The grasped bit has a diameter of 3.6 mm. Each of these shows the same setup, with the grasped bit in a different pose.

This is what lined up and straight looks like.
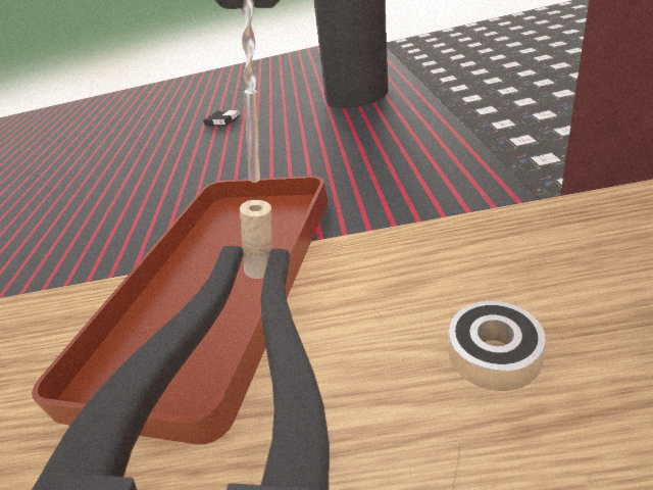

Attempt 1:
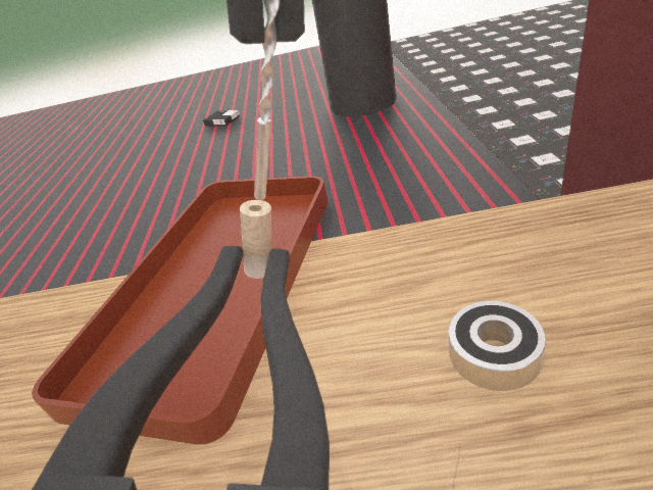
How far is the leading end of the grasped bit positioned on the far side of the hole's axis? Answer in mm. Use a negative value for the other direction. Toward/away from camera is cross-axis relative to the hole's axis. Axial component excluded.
-4.1
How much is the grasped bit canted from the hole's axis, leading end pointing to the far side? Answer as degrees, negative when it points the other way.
+12

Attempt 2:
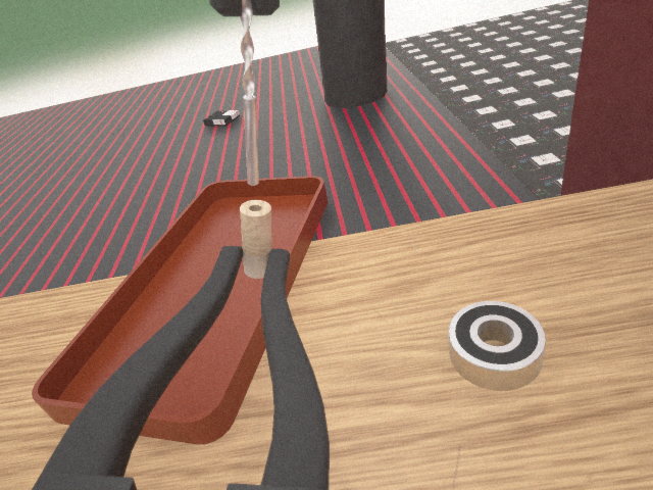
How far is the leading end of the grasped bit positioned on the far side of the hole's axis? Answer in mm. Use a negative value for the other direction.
+1.2
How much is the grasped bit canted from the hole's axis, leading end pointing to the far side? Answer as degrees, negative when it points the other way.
0

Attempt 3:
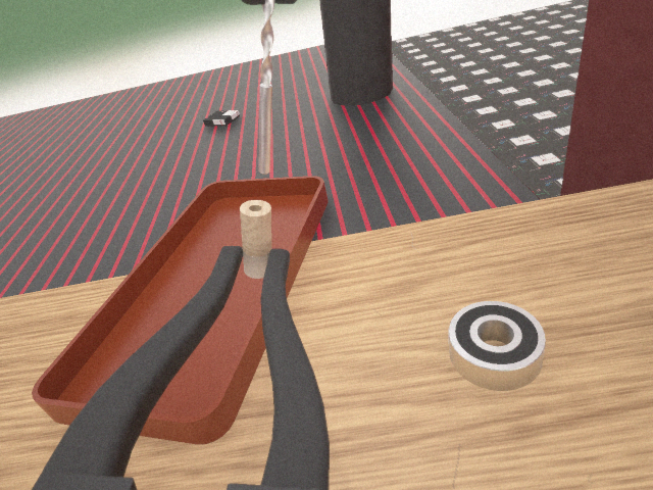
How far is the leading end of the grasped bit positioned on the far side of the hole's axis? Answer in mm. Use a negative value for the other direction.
+4.4
